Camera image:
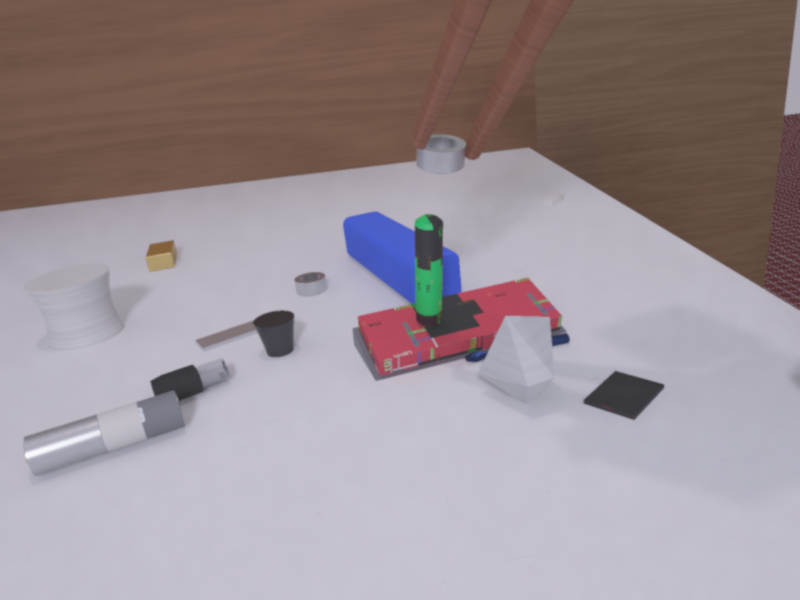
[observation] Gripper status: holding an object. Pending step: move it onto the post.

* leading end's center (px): (440, 164)
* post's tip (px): (428, 219)
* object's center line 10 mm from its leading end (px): (441, 143)
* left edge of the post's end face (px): (418, 219)
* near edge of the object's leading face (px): (440, 174)
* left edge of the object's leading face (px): (416, 163)
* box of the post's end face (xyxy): [418, 213, 439, 224]
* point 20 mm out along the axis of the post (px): (428, 182)
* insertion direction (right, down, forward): [0.02, 0.80, 0.60]
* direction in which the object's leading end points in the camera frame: [-0.02, 0.82, 0.57]
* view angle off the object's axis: 67 degrees
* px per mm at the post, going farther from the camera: 1.0

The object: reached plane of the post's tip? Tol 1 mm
no
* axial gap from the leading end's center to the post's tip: 28.0 mm
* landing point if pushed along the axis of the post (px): (439, 217)
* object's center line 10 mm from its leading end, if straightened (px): (440, 144)

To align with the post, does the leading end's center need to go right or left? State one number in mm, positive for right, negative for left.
-5.3

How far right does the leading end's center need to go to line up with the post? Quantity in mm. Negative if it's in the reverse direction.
-5.3

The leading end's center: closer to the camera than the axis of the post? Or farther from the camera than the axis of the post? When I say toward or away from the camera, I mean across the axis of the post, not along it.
farther

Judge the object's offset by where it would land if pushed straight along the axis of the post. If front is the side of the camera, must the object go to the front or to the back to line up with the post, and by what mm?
To the front, 2.1 mm.

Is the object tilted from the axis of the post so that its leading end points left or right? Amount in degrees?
2 degrees left
